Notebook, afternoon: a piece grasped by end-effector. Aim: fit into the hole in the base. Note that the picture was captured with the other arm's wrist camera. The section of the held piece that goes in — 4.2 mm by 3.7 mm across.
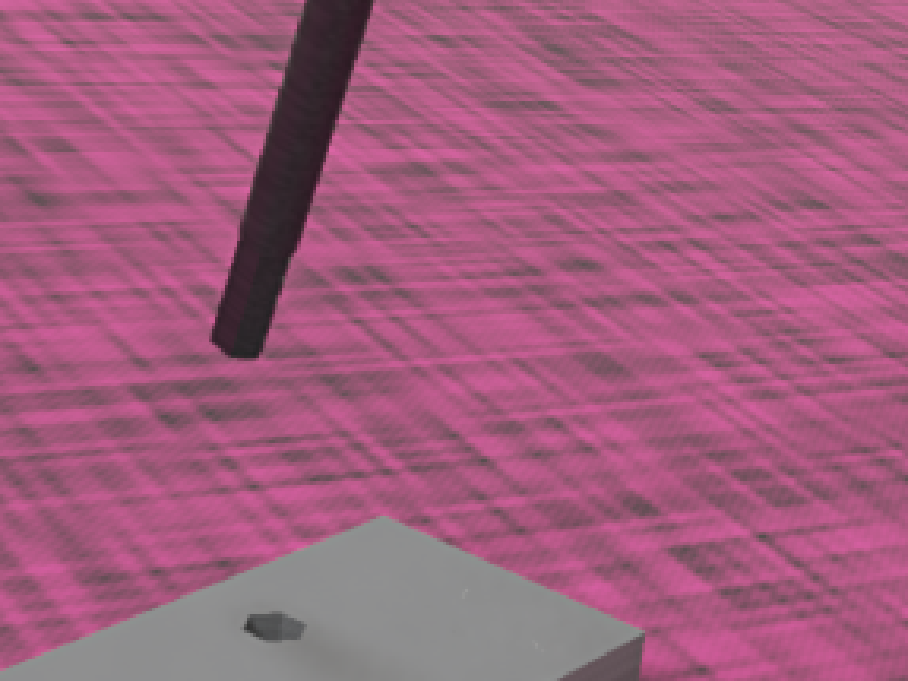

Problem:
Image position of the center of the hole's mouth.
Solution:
(274, 627)
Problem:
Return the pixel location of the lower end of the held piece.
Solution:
(236, 344)
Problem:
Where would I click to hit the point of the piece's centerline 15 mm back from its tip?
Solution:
(285, 182)
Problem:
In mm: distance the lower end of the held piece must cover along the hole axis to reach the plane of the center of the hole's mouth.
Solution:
21.5 mm
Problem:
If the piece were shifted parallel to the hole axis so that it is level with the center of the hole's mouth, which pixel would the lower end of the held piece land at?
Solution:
(224, 603)
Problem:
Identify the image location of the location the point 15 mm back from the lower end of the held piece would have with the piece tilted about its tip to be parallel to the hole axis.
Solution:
(246, 144)
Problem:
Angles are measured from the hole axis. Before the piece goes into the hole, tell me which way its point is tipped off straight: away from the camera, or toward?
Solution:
Away
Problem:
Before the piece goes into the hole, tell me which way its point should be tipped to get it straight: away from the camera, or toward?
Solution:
Toward
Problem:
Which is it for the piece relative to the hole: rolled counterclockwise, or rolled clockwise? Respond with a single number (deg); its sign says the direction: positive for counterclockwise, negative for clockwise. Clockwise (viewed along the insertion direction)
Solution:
0
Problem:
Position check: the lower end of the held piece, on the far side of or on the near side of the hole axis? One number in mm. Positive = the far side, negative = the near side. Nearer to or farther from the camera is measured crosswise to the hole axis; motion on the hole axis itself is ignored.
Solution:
3.4
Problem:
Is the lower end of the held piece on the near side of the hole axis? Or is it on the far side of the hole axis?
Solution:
far side
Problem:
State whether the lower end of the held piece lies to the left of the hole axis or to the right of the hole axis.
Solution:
left
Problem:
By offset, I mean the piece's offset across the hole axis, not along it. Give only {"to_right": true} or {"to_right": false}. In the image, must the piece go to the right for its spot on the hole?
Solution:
{"to_right": true}
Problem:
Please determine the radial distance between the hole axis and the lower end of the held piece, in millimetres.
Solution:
5.1
